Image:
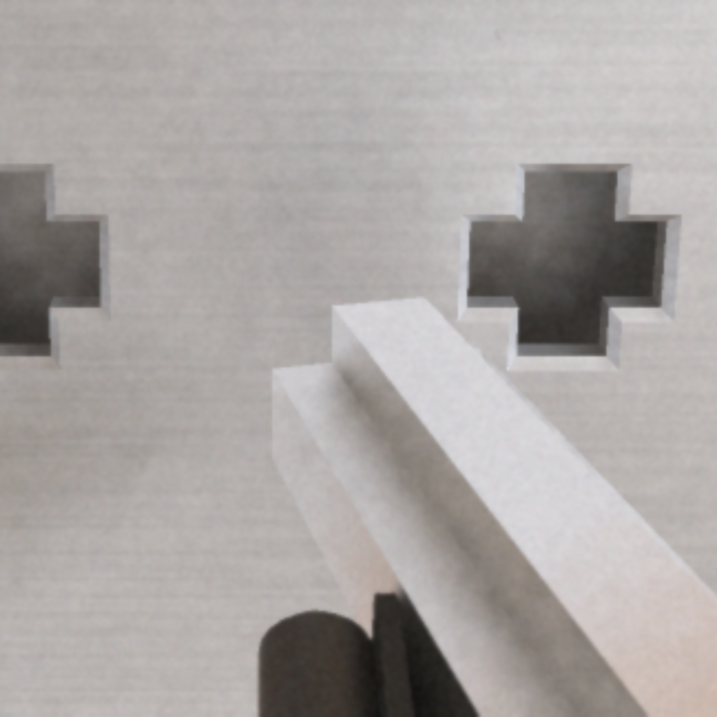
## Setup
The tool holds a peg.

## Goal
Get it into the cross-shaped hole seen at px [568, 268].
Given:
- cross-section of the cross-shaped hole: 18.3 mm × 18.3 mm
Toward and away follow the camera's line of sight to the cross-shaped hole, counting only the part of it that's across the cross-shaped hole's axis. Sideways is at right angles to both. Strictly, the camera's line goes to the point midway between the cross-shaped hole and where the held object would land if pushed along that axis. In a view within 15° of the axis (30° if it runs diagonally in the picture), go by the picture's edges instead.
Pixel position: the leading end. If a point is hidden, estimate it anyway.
[372, 397]
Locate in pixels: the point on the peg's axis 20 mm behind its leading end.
[466, 526]
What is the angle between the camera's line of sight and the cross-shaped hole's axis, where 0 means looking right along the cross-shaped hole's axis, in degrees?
24.3
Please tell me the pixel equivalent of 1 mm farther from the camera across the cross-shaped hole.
10.0
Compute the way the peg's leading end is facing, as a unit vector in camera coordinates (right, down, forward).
[-0.23, -0.23, 0.95]
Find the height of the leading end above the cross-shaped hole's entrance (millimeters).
17
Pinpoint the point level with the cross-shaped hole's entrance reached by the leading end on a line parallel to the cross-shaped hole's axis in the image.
[356, 317]
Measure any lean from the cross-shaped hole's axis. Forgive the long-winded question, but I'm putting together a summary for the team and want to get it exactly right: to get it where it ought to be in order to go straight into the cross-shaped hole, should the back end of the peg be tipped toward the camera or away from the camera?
Toward
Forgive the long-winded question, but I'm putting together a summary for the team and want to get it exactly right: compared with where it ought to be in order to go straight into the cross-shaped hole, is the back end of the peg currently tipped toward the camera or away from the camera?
Away
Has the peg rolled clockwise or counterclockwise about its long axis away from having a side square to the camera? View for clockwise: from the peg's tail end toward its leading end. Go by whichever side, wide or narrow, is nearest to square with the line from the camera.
Clockwise
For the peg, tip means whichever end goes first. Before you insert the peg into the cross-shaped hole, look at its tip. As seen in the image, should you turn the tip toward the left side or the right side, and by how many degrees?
The right side, 12.0 degrees
